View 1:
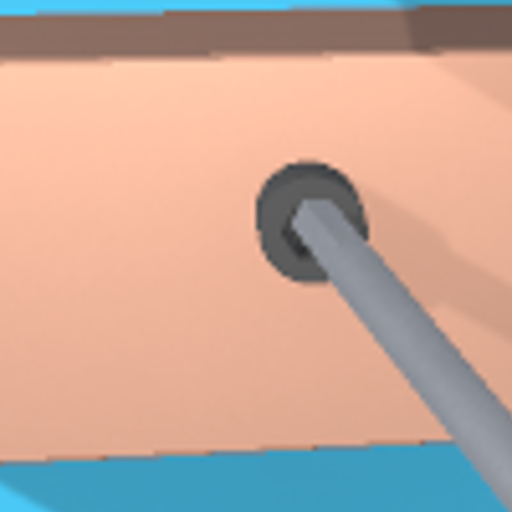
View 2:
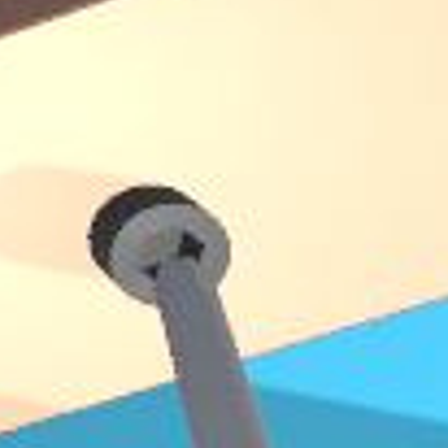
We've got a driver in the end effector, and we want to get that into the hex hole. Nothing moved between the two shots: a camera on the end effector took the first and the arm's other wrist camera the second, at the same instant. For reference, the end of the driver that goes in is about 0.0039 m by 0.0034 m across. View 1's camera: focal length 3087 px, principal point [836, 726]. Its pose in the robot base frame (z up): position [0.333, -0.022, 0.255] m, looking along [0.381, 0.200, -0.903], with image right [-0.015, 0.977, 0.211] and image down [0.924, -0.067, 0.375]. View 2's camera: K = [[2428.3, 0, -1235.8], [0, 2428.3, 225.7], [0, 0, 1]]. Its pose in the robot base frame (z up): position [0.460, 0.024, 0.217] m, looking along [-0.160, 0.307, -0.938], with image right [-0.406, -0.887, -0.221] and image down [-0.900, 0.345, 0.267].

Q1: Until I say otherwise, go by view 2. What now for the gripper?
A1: Tilt the driver's tail end 13° to the right, pivoting on its leading end. Move the driver 1.2 mm toward the top of the picture. Then guide it straight in.
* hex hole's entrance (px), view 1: [313, 231]
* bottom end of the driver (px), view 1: [316, 220]
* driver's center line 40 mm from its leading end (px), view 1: [481, 426]
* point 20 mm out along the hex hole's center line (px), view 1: [330, 298]
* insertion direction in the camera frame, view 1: [-0.21, -0.38, 0.90]
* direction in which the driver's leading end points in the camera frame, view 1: [-0.40, -0.46, 0.80]
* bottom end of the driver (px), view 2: [182, 280]
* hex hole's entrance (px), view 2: [170, 256]
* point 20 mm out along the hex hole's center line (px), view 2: [267, 340]
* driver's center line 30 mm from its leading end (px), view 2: [218, 398]
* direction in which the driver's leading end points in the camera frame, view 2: [0.43, -0.23, 0.87]
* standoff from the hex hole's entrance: 2.0 mm
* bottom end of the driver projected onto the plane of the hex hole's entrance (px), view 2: [173, 272]
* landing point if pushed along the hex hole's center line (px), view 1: [314, 214]
